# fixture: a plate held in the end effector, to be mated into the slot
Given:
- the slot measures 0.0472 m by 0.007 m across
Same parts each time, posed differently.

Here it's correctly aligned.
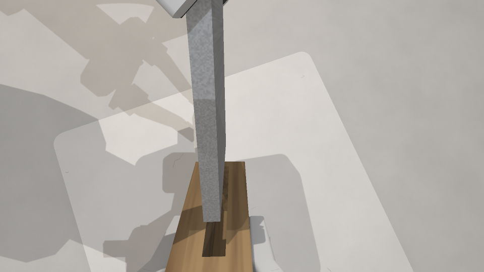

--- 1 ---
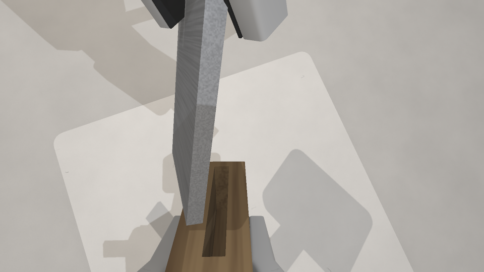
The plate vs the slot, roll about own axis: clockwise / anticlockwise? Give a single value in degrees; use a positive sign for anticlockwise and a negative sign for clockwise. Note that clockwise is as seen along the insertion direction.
19

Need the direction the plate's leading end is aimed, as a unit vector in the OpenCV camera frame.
[-0.15, 0.92, 0.35]

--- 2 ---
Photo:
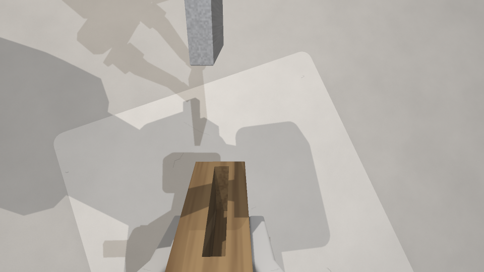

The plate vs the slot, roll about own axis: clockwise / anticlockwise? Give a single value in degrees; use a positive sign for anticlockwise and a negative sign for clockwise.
0

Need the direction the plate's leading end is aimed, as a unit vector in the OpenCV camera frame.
[-0.01, 0.90, 0.44]

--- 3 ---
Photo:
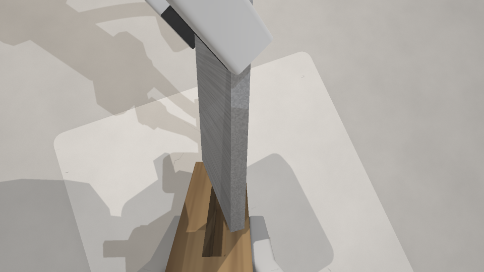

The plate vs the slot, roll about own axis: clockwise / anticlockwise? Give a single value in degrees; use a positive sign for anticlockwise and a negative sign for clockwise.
19

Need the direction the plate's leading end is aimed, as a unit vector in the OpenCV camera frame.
[-0.02, 0.90, 0.43]
